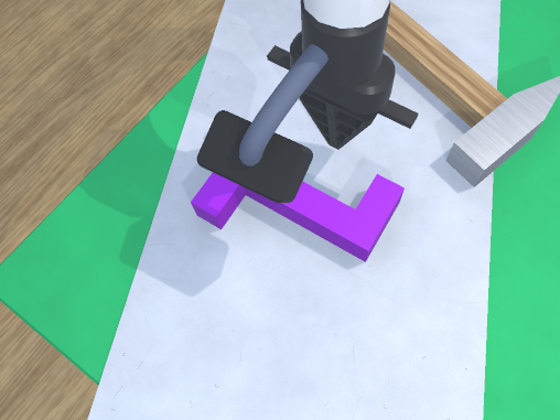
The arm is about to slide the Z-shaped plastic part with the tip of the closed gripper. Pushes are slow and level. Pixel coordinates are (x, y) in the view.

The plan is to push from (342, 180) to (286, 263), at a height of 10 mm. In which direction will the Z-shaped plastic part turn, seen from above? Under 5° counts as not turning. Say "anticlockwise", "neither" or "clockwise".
clockwise

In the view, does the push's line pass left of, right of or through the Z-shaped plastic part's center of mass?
Right of it

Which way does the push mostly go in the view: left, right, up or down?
down
